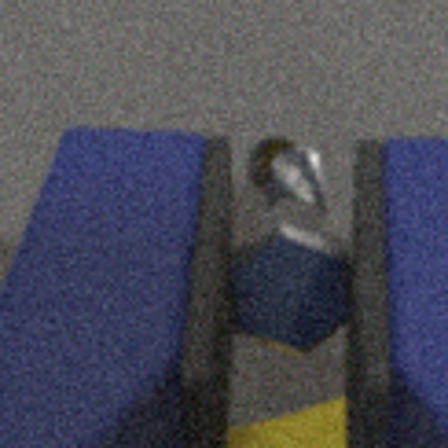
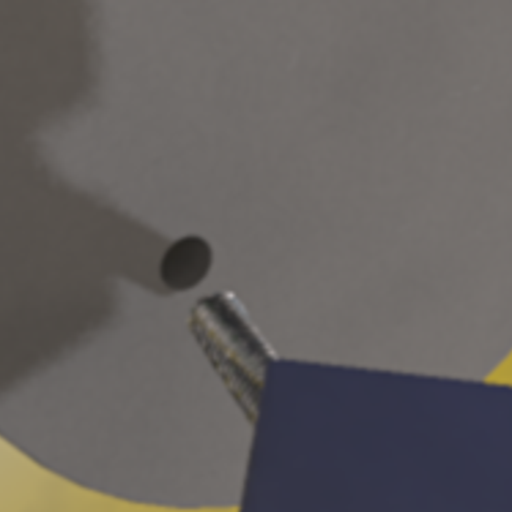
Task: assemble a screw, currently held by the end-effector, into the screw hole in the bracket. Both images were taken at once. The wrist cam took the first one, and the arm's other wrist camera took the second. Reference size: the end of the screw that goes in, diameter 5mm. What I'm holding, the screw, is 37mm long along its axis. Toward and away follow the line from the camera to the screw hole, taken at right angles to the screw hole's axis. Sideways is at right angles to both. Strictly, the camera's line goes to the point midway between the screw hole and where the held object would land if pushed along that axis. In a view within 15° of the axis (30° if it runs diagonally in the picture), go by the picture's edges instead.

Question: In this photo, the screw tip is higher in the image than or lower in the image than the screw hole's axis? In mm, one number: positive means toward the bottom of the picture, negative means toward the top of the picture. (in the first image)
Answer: 0.4

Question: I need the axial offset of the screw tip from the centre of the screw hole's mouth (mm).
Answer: 5.0 mm

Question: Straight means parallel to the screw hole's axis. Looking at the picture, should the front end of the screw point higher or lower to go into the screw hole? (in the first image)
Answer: lower

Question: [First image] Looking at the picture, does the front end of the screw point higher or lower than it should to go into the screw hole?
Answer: higher

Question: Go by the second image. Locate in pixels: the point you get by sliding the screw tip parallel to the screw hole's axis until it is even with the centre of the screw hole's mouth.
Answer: [183, 291]

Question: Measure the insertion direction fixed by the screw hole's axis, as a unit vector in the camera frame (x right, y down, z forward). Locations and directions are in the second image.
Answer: [-0.62, -0.31, 0.72]

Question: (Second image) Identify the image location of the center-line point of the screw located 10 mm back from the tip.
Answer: [256, 379]

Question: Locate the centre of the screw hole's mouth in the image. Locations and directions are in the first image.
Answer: [275, 166]

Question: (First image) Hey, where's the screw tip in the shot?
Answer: [297, 173]

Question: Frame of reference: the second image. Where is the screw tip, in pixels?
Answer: [212, 313]

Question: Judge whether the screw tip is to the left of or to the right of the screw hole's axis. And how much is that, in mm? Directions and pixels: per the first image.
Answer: right, 2.8 mm

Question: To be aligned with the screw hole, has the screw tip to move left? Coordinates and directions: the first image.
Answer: yes

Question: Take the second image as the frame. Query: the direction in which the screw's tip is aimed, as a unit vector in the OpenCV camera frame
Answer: [-0.47, -0.47, 0.74]

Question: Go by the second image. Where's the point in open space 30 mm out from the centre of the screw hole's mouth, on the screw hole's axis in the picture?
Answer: [391, 409]

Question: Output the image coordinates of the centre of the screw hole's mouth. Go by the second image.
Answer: [186, 263]

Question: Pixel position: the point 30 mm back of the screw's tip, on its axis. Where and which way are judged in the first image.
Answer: [292, 263]

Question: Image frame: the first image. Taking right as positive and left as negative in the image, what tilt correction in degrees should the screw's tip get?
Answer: 8°

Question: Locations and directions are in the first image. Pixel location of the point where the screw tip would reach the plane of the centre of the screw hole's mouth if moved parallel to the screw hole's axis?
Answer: [305, 171]

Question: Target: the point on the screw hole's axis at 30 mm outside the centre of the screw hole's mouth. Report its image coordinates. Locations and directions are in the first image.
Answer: [205, 178]

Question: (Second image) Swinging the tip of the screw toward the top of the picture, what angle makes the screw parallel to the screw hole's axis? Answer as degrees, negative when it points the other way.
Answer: -13

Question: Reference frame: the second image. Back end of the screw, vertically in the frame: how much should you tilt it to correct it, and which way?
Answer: 13°, up
